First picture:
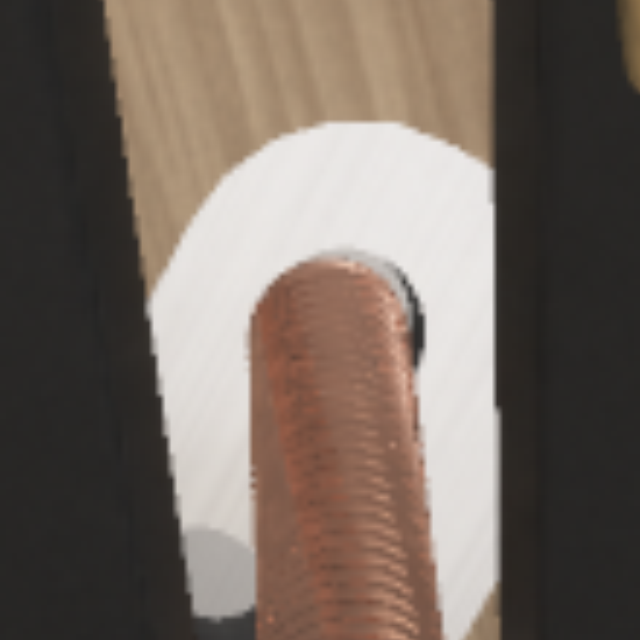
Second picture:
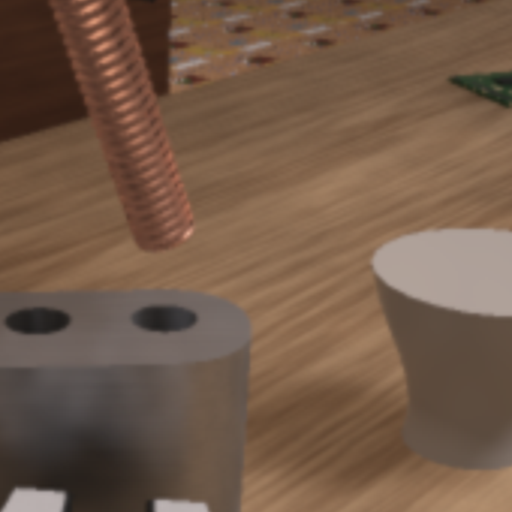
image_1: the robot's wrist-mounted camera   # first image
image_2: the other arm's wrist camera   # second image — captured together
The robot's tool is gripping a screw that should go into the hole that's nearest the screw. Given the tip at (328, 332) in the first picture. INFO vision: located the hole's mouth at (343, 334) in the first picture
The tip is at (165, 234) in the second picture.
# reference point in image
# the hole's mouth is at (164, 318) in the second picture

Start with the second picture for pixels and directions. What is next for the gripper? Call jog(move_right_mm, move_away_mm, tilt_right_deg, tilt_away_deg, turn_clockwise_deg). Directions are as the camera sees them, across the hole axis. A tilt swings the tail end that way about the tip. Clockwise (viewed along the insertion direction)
jog(0.1, -0.9, 17, 14, 0)
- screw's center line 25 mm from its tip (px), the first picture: (345, 575)
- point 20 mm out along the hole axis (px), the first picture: (345, 348)
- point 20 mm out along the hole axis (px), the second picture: (167, 163)
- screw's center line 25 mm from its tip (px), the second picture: (103, 50)
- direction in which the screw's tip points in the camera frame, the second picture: [0.31, 0.68, 0.66]
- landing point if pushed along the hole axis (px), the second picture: (163, 315)
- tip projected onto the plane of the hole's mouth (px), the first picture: (328, 325)
